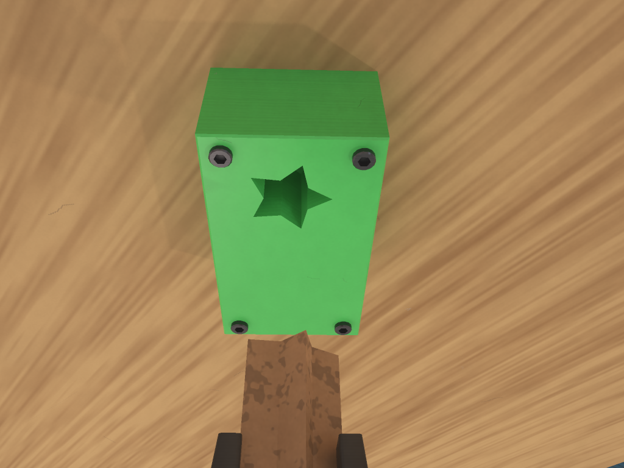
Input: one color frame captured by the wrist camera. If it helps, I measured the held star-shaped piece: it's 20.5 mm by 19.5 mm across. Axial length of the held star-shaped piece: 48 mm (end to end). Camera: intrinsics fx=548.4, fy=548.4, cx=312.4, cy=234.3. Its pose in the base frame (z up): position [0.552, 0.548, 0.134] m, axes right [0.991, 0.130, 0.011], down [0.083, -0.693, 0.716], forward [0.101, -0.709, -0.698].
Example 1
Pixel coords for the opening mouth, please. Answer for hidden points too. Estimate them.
(288, 198)
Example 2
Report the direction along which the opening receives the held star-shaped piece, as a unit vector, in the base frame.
[0.00, 0.00, -1.00]
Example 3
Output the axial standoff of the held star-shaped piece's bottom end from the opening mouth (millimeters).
39
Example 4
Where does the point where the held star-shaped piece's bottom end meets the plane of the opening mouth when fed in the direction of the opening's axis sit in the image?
(292, 229)
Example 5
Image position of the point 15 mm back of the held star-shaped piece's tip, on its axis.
(287, 421)
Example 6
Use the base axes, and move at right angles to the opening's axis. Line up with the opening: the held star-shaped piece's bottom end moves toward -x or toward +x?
-x
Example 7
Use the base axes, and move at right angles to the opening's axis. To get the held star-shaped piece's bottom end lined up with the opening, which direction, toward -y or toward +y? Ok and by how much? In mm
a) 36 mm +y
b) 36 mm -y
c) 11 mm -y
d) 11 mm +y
d
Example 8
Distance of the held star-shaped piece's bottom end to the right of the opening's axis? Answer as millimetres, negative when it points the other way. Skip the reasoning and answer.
+1
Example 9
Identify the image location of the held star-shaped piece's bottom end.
(289, 354)
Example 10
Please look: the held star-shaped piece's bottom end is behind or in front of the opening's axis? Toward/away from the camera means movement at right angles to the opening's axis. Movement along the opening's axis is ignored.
behind
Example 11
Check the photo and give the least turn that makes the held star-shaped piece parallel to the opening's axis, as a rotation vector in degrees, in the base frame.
[-2, 0, 0]
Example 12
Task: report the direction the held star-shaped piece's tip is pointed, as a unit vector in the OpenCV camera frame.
[-0.01, -0.74, 0.67]
